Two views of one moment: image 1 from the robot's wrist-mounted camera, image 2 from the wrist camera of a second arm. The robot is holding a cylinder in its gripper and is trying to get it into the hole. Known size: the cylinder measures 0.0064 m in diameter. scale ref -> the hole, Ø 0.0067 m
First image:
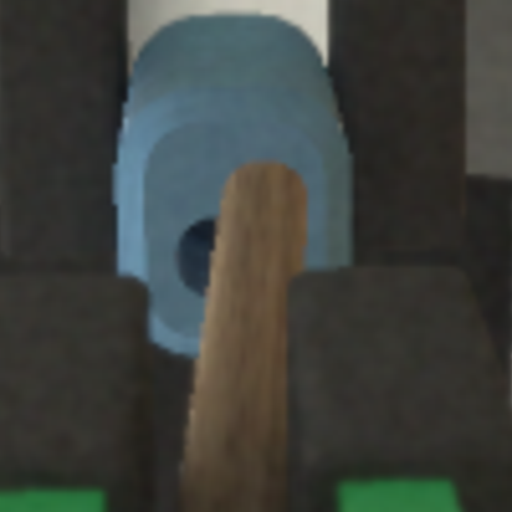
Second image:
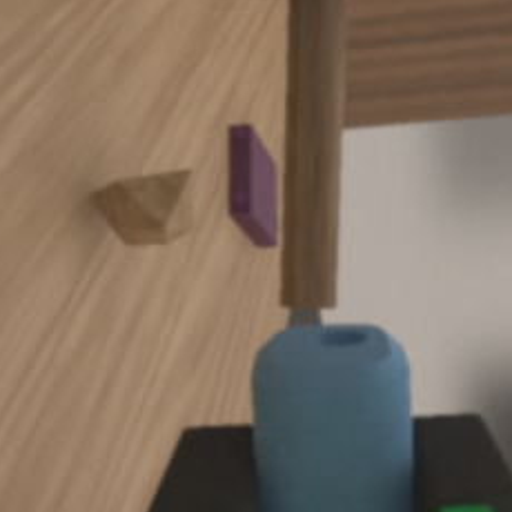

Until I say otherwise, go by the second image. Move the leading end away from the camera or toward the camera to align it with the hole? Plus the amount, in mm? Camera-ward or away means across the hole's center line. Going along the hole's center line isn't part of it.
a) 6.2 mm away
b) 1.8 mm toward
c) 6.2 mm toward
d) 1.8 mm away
a

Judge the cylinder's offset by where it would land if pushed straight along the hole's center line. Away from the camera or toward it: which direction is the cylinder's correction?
Away from the camera.
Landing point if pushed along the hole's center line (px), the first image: [263, 179]
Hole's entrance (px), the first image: [218, 258]
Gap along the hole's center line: 5.6 mm

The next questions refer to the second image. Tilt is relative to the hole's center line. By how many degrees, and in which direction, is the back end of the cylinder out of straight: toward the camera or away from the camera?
10.4°, away from the camera

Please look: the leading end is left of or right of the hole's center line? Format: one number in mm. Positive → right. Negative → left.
-3.6

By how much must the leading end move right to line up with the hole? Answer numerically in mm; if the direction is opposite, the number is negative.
+3.6
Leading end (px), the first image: [265, 199]
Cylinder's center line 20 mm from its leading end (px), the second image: [313, 127]
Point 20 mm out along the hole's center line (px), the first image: [219, 348]
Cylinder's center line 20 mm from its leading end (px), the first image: [251, 337]
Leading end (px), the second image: [308, 307]
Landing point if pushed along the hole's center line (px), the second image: [310, 354]

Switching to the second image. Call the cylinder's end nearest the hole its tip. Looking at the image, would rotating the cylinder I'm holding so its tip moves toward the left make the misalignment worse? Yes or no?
Yes

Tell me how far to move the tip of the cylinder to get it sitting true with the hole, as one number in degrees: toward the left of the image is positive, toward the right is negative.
-4.3°
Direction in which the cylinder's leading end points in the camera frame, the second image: [-0.03, 1.00, 0.07]
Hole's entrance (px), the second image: [340, 338]
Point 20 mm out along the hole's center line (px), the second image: [333, 171]
